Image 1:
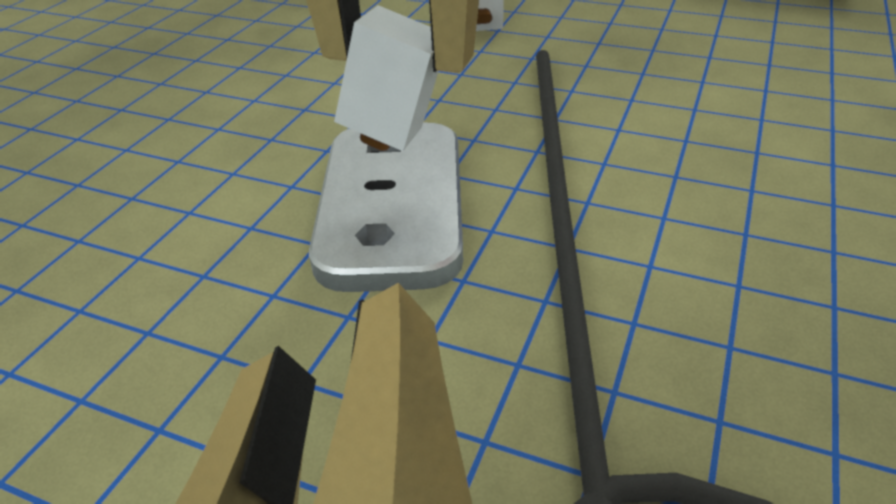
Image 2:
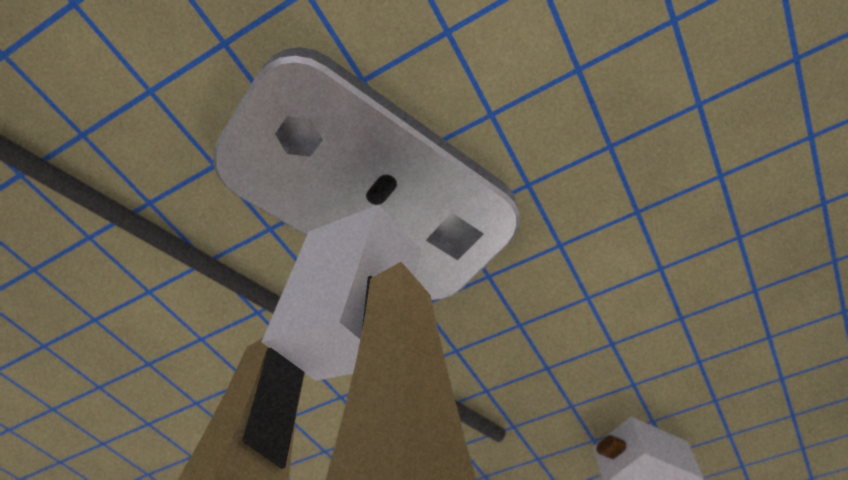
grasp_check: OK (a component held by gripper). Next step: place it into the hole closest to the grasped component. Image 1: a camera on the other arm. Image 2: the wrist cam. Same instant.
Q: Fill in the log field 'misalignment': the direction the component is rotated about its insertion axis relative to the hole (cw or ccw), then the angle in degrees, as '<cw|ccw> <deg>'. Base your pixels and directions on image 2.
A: cw 18.7
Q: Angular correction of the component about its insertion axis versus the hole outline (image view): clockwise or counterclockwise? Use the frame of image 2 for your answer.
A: counterclockwise
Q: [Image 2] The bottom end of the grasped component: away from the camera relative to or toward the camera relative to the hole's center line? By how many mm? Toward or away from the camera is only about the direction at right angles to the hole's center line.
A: toward, 0.8 mm
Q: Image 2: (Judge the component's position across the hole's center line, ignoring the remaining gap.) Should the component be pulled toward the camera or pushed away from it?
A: pushed
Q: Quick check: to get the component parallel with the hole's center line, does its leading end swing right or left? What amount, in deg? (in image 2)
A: left, 8.9 degrees
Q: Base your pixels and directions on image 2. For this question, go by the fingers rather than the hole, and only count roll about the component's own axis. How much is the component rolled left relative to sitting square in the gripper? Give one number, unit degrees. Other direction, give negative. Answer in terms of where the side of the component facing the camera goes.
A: 0.9
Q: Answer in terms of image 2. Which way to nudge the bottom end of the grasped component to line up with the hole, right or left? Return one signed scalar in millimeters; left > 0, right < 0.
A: -1.5
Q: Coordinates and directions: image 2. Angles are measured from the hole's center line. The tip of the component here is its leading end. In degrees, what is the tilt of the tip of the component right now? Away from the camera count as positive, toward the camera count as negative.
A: -15.8°
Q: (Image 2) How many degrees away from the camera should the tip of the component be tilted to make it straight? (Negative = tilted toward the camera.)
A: 15.8°
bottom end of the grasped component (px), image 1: (374, 143)
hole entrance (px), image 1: (380, 185)
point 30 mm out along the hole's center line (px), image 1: (368, 91)
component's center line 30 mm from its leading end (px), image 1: (399, 43)
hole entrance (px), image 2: (381, 190)
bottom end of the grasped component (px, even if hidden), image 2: (371, 220)
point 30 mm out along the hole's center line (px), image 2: (373, 264)
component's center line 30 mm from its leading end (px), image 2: (332, 335)
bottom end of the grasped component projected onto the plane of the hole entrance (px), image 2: (375, 186)
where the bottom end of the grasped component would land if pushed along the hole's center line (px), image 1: (379, 188)
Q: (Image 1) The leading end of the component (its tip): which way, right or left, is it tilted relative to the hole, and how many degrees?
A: Left, 17.9°
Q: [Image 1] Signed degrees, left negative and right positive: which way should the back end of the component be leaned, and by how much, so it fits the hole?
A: -17.9°
